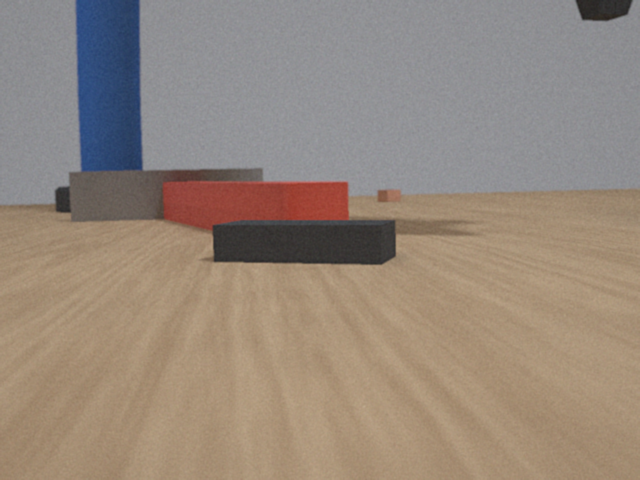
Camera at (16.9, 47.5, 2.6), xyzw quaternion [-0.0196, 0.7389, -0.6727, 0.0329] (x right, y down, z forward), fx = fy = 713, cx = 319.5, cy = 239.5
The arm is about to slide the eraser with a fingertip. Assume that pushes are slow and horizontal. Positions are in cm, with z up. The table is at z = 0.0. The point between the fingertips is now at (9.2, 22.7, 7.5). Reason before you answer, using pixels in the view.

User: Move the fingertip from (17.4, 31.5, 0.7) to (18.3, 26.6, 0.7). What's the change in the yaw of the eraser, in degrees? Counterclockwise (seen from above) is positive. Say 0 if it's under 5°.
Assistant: Center of mass: (305, 240)
Path: (351, 258) to (326, 238)
Looking along the push, its line passes 0.6 cm right of the center of mass.
Pushing on the right turns it counterclockwise.
Answer: 24
